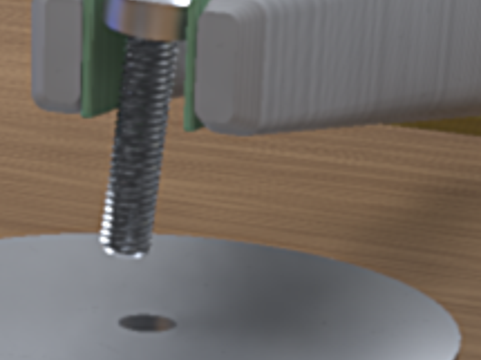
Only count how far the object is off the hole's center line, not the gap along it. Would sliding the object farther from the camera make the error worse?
Yes
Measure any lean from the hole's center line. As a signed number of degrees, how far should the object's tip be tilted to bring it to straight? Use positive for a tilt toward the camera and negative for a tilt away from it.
+9°
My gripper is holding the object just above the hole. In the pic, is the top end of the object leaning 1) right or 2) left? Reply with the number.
1
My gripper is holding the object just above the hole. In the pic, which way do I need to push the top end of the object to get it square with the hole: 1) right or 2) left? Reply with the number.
2
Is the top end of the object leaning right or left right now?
Right
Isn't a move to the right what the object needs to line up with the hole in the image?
Yes
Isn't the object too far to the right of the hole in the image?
No
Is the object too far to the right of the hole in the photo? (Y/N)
N
